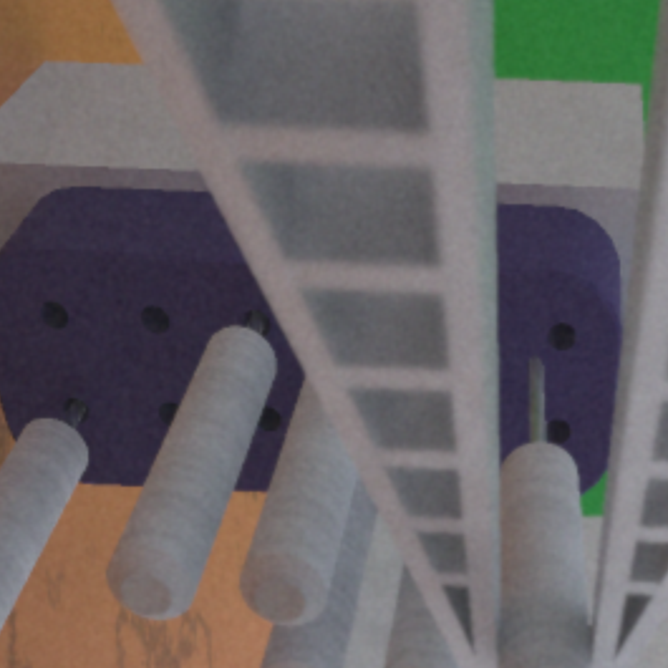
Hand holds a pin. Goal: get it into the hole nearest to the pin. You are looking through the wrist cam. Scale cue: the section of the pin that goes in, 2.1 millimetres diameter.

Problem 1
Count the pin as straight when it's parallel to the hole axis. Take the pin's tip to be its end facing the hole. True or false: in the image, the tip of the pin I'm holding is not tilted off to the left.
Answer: False
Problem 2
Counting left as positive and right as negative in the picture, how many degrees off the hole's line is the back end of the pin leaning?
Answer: -3°
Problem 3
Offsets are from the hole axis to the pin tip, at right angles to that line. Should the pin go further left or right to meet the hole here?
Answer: right
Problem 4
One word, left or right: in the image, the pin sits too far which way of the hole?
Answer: left
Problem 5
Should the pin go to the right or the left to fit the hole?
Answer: It should go to the right.
